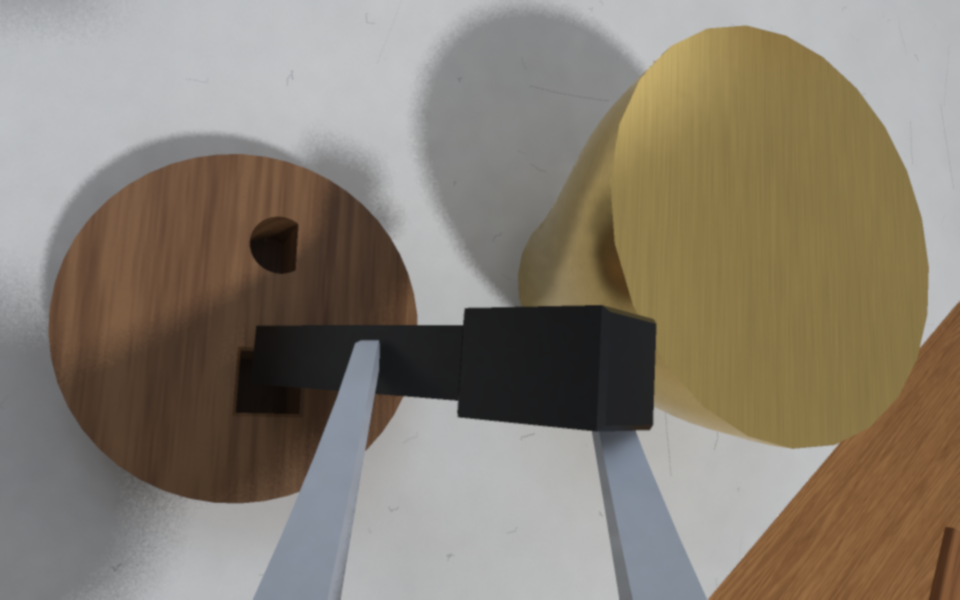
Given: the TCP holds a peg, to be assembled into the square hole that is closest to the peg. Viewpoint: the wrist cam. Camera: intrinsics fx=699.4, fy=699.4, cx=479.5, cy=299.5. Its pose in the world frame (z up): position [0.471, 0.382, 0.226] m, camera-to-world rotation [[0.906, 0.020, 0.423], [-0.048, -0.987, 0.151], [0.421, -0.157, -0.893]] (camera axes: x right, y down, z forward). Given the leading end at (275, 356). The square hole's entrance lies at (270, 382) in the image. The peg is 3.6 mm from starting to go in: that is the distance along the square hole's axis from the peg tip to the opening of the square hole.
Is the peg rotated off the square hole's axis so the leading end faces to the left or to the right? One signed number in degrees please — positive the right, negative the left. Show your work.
Leading end at (275, 356)
50 mm back along its center line: (420, 362)
If it were straight, that would be at (317, 334)
The difference has a component of 111.5 px to the right
At about 4.83 px/mm, that's 111.5 / 4.83 = 23.1 mm
Its rear end leans asin(23.1 / 50) = 28° that way, so its leading end points to the left
So: -28

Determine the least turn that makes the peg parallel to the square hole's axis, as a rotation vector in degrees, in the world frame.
[-6, -27, 0]

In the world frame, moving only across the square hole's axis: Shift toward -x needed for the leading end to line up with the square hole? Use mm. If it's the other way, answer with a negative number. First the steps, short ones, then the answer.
Move to the right ≈ -0.3 mm, along [1.00, -0.05, 0.00]
Move toward the bottom of the picture ≈ 6.5 mm, along [-0.05, -1.00, 0.00]
x: -0.3 × 1.0 + 6.5 × -0.05 = -0.6 mm
So: +0.6

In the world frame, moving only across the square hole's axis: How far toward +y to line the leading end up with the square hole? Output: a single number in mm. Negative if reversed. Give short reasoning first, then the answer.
Move to the right ≈ -0.3 mm, along [1.00, -0.05, 0.00]
Move toward the bottom of the picture ≈ 6.5 mm, along [-0.05, -1.00, 0.00]
y: -0.3 × -0.05 + 6.5 × -1.0 = -6.5 mm
So: -6.5

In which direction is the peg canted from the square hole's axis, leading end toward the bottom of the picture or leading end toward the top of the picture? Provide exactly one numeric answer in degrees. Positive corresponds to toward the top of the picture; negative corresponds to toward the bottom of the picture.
+5

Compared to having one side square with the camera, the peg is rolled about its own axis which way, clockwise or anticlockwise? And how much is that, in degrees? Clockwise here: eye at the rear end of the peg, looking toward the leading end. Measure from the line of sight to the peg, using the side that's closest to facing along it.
clockwise, 2°

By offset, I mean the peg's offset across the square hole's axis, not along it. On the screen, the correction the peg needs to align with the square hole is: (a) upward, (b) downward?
(b) downward

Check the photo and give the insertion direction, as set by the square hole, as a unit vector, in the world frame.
[0.00, 0.00, -1.00]

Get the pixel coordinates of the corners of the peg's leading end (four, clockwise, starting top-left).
(256, 328), (298, 333), (293, 382), (251, 380)

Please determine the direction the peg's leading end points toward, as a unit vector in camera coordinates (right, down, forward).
[-0.79, 0.02, 0.61]

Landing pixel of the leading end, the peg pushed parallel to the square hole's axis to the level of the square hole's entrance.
(273, 357)
